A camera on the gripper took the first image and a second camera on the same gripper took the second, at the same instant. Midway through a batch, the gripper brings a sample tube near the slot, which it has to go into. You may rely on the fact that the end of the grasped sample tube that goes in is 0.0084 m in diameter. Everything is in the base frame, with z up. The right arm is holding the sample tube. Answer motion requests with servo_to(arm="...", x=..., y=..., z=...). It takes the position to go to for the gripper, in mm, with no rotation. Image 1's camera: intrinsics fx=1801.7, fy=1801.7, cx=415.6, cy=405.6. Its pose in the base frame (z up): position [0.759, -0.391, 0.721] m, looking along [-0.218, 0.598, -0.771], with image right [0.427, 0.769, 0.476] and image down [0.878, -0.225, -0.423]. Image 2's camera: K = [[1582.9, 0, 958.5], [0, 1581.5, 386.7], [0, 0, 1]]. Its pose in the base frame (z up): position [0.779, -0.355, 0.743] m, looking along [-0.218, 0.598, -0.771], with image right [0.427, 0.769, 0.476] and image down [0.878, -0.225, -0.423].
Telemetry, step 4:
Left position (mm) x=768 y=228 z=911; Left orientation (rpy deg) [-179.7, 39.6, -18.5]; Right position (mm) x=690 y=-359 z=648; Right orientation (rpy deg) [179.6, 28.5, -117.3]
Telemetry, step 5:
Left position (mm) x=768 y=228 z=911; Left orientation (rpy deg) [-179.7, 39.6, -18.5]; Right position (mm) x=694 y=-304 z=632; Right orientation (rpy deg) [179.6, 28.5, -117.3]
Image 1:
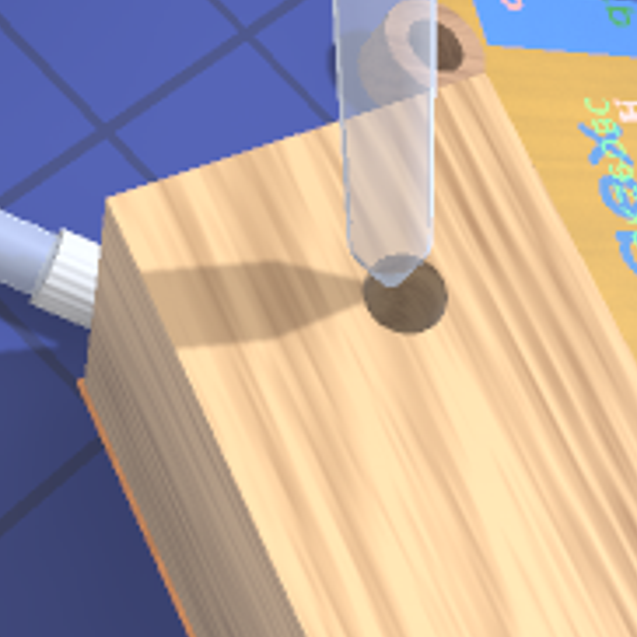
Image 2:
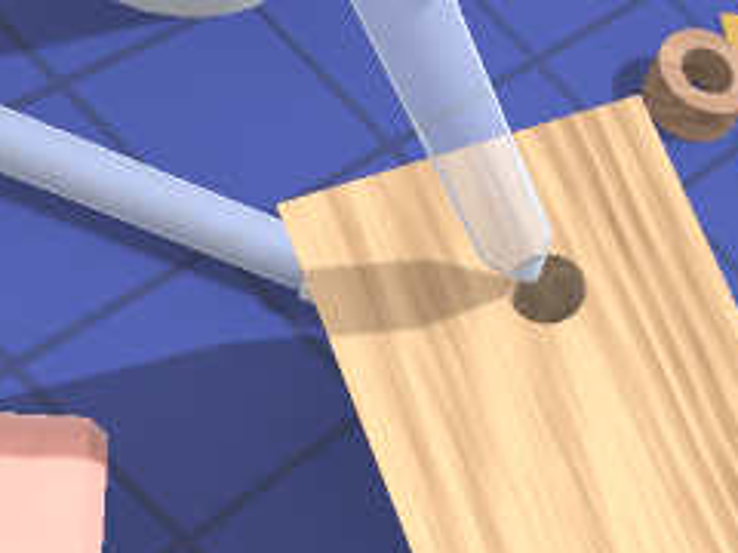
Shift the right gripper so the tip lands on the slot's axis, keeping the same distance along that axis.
servo_to(arm="right", x=695, y=-303, z=632)

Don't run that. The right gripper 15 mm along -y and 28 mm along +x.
servo_to(arm="right", x=722, y=-319, z=632)
